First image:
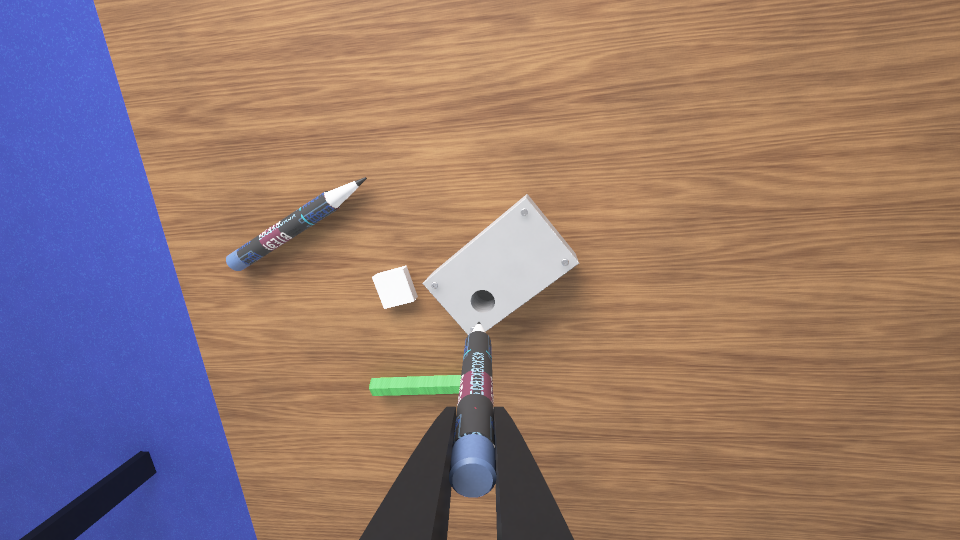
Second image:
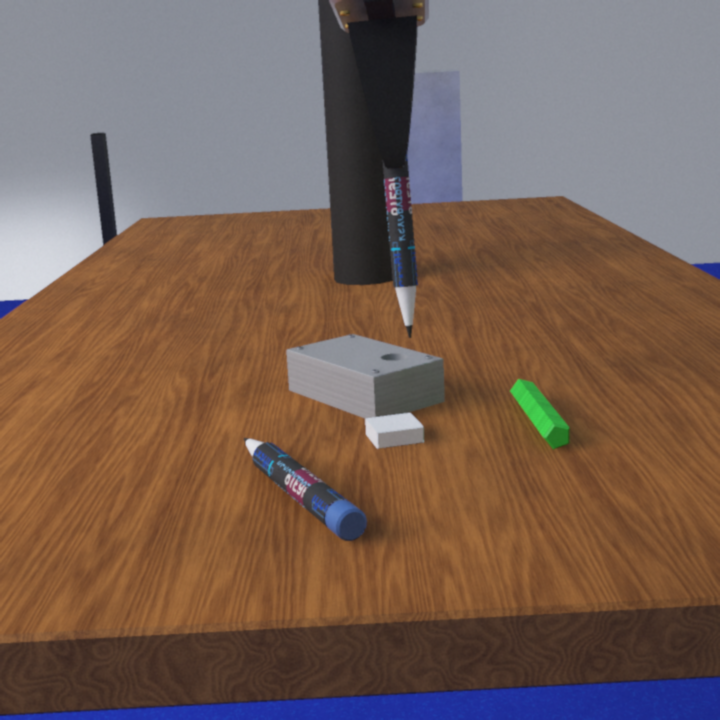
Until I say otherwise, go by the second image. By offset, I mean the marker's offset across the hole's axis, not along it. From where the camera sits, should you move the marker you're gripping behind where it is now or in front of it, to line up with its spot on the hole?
Behind

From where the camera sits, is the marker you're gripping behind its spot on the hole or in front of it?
In front

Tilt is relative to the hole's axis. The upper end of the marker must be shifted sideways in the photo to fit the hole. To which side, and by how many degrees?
Right, 2.5°

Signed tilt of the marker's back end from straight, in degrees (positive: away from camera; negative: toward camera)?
+7.8°

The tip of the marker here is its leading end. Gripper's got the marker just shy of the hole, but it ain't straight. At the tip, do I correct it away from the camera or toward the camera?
Away

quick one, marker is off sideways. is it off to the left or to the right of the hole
to the right
